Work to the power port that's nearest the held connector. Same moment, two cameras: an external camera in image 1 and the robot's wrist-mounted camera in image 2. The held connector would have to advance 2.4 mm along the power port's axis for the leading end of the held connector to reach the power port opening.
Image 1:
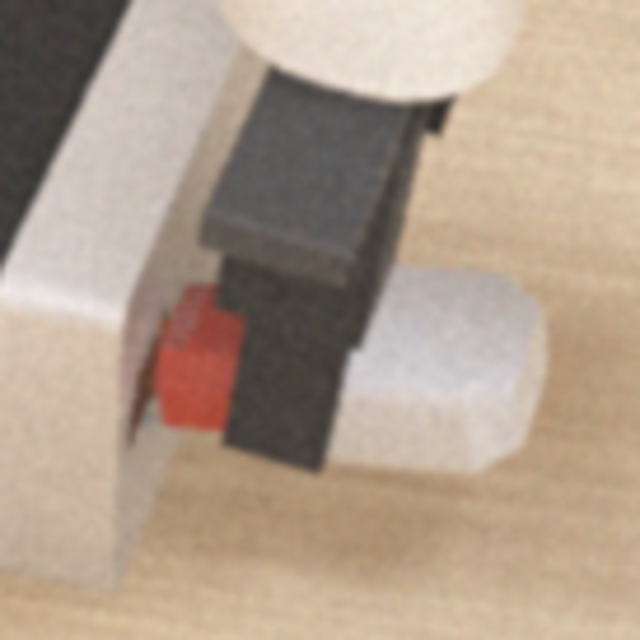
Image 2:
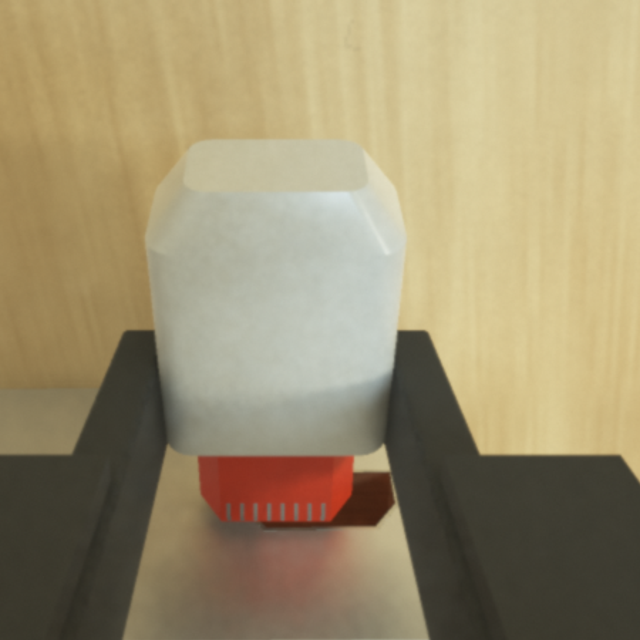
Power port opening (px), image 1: (149, 375)
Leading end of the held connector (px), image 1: (177, 346)
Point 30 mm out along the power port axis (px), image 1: (355, 418)
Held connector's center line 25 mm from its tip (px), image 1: (346, 361)
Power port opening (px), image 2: (319, 498)
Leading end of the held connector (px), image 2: (275, 489)
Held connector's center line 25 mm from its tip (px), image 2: (275, 355)
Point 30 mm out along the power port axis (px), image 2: (320, 314)
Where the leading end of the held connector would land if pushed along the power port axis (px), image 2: (276, 502)
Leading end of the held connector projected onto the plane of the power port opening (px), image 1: (161, 343)

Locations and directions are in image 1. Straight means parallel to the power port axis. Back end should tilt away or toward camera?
away

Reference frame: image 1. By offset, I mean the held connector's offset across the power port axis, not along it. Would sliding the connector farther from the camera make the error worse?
Yes

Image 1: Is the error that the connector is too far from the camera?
Yes

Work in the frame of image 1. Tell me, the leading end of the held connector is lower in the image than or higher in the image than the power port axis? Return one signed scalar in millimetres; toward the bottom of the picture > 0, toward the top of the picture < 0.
-4.8

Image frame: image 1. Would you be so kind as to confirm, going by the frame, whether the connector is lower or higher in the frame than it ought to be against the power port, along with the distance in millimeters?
Higher, 4.8 mm

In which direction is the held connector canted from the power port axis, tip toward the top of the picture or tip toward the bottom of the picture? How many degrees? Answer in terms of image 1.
7 degrees down

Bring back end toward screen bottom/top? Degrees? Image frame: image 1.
Toward screen bottom, 7°

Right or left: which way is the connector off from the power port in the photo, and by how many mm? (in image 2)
Left, 6.2 mm

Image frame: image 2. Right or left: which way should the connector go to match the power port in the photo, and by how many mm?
Right, 6.2 mm
